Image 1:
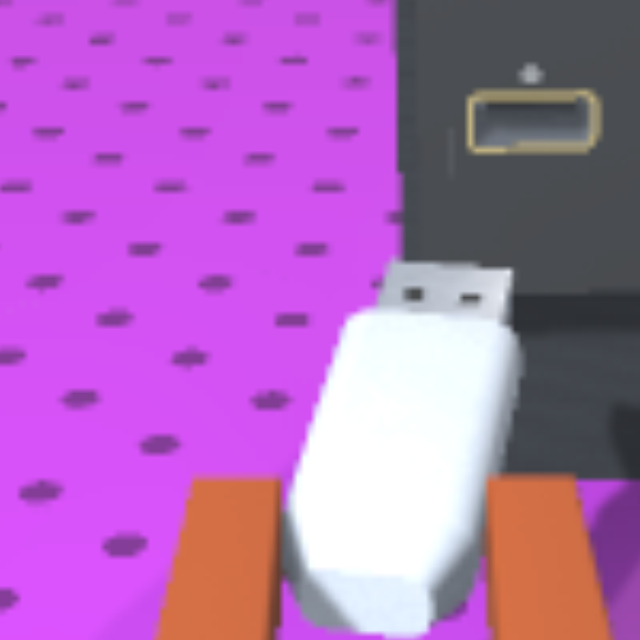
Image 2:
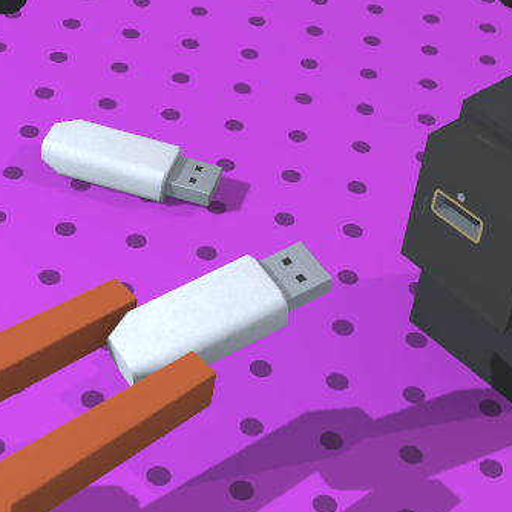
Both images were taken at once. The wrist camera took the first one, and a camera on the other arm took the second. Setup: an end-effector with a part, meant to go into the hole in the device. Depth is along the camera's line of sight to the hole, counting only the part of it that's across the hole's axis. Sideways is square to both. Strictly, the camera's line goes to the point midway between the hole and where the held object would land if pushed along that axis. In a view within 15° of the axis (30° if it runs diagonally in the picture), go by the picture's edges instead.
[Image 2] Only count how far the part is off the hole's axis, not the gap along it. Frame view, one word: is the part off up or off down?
up

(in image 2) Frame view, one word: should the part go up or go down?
down

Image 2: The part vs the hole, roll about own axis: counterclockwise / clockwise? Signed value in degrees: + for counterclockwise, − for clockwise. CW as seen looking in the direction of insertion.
-2

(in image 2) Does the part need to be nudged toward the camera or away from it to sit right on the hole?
Toward it

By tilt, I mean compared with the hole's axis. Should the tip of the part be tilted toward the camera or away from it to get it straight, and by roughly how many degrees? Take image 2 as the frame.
Away from the camera, 14°

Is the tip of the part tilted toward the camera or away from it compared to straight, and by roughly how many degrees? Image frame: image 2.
Toward the camera, 14°

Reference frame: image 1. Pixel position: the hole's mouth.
[531, 121]

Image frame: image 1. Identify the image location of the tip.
[451, 283]

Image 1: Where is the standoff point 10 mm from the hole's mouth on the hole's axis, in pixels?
[536, 154]

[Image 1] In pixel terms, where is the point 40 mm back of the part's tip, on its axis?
[379, 549]

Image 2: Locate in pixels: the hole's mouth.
[457, 216]

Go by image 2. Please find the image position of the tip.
[316, 265]

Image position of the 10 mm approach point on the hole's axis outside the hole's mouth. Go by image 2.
[426, 233]

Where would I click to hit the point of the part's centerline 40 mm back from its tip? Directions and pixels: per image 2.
[149, 347]

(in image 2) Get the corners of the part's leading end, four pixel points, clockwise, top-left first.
[300, 240], [332, 277], [332, 291], [300, 254]

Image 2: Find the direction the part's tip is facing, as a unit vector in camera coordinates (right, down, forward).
[0.84, -0.36, 0.40]

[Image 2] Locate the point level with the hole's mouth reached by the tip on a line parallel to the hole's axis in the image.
[421, 206]

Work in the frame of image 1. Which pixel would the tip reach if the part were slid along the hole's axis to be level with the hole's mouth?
[443, 159]
